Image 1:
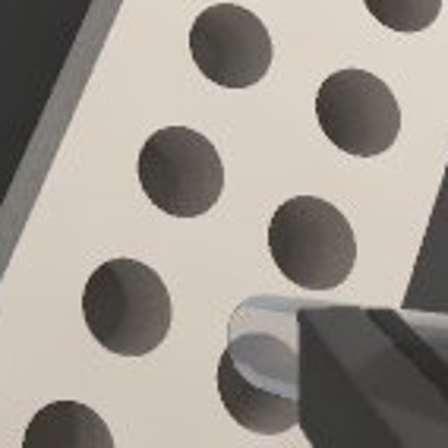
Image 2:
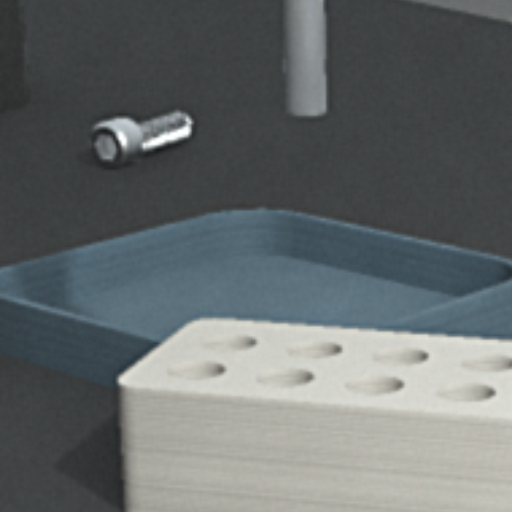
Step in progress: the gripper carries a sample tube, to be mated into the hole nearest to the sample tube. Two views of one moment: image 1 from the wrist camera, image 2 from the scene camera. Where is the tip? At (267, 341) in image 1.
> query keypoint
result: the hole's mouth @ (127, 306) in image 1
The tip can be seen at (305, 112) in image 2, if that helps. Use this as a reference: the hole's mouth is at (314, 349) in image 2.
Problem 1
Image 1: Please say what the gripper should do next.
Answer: It's lined up and straight, so push it straight in.
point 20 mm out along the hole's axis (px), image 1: (164, 313)
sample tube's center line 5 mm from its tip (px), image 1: (284, 345)
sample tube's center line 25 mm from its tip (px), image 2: (302, 5)
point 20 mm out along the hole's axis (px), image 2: (312, 269)
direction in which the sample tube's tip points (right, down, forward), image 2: [-0.02, 0.95, 0.30]
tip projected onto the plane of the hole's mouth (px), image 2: (310, 350)
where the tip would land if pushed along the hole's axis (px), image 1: (130, 313)
